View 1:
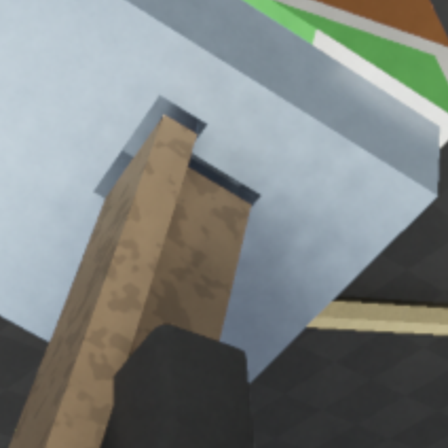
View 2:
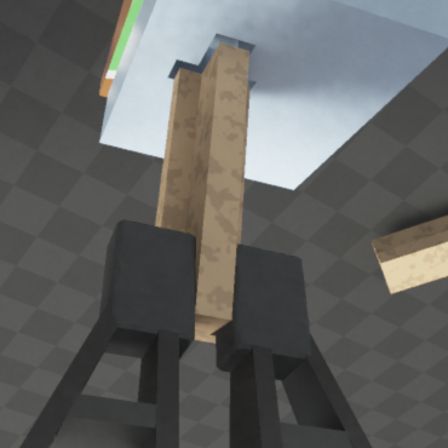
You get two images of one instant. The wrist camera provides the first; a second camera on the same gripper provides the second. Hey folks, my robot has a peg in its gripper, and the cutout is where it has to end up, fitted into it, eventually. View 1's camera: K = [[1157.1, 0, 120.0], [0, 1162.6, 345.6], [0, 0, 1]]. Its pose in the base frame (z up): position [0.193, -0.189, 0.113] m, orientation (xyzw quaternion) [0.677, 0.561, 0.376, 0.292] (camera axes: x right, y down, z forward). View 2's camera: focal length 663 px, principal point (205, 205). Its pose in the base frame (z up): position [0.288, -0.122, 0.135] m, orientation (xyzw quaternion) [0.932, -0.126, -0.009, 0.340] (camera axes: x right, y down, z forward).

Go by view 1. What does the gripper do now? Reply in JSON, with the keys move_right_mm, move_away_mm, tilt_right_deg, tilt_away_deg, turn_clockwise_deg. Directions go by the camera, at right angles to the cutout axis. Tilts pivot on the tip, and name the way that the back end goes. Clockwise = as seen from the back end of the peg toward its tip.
{"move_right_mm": -0.4, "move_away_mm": -0.1, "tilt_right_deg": 0, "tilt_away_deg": 0, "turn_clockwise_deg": 0}
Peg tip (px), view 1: (186, 189)
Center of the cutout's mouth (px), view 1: (185, 181)
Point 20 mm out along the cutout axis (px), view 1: (145, 308)
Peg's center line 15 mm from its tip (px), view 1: (157, 283)
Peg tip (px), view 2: (221, 69)
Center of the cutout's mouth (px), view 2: (220, 65)
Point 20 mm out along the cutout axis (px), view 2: (211, 169)
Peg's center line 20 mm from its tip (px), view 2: (211, 174)
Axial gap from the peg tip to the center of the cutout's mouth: 1.2 mm
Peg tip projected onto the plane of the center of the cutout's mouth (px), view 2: (221, 63)
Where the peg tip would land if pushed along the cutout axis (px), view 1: (188, 183)

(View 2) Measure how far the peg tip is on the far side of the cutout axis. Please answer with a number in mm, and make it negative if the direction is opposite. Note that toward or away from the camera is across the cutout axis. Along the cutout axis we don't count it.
-0.4
